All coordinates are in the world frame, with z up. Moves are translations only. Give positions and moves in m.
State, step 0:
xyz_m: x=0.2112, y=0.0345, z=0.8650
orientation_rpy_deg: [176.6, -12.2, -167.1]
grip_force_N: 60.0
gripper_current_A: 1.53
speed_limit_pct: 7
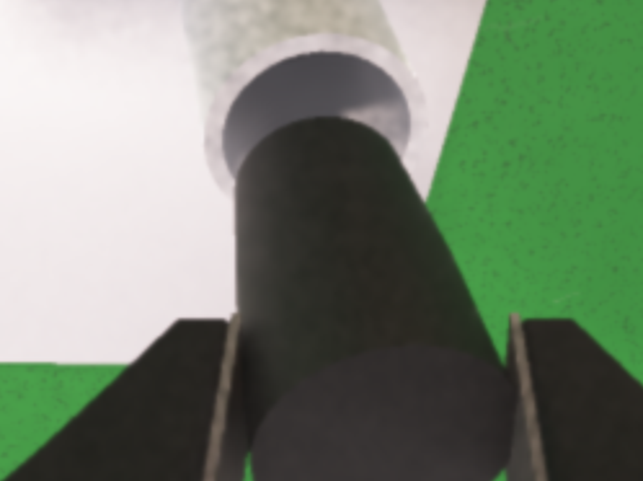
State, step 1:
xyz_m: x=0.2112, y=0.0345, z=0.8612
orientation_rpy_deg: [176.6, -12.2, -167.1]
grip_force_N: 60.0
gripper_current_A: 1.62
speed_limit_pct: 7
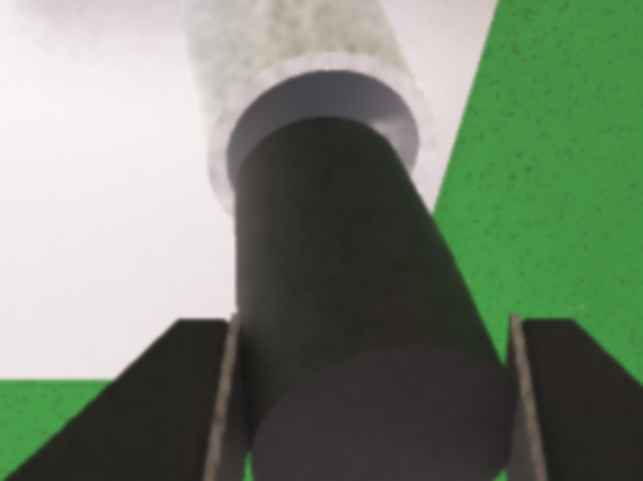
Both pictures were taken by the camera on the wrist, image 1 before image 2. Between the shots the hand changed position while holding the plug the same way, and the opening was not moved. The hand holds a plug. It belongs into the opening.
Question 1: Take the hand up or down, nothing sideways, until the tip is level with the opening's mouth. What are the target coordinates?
x=0.2112, y=0.0345, z=0.8553
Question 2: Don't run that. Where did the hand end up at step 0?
x=0.2112, y=0.0345, z=0.8650
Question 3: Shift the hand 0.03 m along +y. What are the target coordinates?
x=0.2112, y=0.0645, z=0.8612
